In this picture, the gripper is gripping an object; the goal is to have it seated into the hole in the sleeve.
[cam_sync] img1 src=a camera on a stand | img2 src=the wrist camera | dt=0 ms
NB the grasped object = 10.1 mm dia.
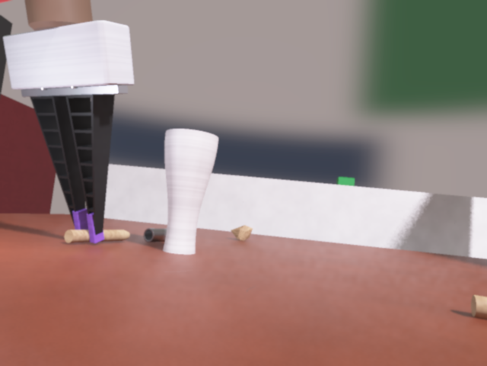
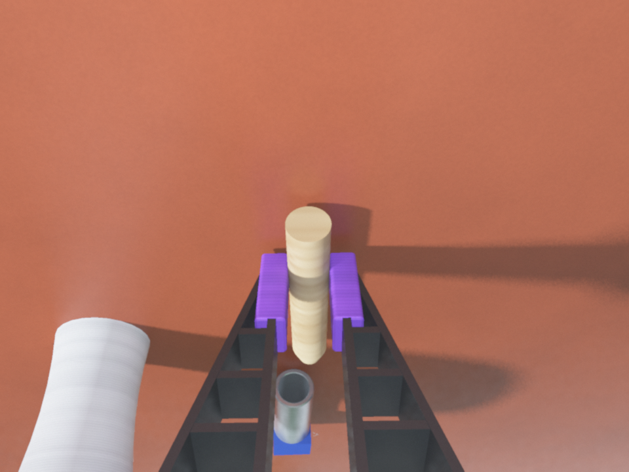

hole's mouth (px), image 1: (148, 235)
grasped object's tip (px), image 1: (127, 235)
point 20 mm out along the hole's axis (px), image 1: (133, 235)
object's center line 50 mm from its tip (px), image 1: (82, 236)
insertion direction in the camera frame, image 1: [0.47, 0.12, 0.87]
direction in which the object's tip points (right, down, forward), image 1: [0.43, 0.12, 0.89]
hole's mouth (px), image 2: (293, 387)
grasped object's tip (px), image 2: (309, 354)
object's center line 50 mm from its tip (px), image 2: (308, 259)
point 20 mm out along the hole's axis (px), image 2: (295, 361)
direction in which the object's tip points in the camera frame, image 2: [0.00, 0.61, 0.79]
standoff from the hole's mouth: 24 mm
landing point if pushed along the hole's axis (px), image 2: (306, 385)
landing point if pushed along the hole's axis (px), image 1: (145, 234)
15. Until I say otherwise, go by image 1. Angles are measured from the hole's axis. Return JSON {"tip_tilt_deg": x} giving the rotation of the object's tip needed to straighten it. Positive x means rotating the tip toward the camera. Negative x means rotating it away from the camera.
{"tip_tilt_deg": 3}
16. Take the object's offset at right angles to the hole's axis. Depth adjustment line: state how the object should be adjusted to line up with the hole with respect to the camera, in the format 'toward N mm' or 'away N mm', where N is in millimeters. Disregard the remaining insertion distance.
toward 4 mm
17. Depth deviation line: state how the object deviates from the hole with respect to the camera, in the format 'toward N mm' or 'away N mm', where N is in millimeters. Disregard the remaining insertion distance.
away 4 mm
